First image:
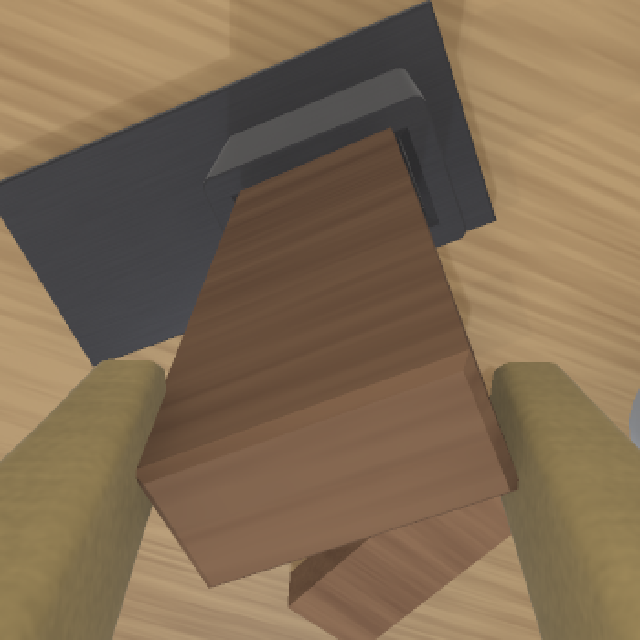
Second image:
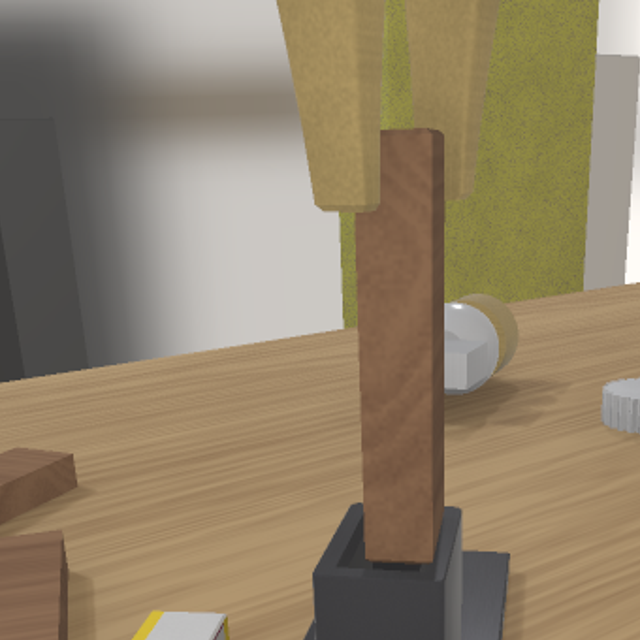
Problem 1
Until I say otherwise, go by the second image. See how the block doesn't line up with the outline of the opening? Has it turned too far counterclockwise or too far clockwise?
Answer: counterclockwise

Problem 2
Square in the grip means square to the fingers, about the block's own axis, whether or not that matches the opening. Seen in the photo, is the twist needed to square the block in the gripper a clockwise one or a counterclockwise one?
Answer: It's a clockwise twist.

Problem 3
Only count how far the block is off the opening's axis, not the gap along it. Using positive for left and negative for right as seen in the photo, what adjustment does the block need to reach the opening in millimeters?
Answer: +3 mm
